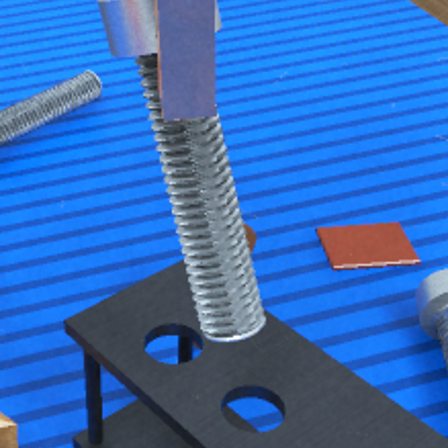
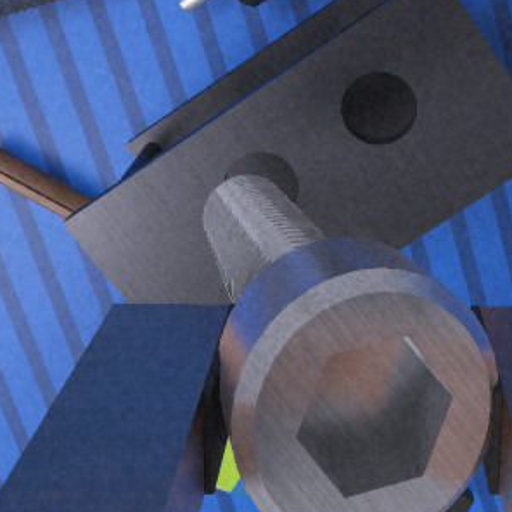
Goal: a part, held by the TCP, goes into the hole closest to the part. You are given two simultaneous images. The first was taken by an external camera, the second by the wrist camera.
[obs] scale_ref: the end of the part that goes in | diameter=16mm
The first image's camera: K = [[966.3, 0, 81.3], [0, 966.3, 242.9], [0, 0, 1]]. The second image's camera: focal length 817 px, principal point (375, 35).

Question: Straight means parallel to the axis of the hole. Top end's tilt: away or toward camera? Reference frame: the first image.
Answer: away
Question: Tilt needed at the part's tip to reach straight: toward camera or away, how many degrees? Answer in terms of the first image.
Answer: Away, 13°
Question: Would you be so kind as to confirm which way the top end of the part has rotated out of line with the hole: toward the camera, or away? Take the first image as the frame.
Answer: Away
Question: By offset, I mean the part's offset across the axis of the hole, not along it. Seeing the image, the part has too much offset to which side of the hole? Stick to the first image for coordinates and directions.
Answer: The left
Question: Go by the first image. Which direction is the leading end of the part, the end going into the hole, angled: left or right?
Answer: right
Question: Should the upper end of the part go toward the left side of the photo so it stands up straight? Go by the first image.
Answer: No
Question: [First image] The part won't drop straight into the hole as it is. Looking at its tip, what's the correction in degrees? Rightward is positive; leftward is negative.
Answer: -15°
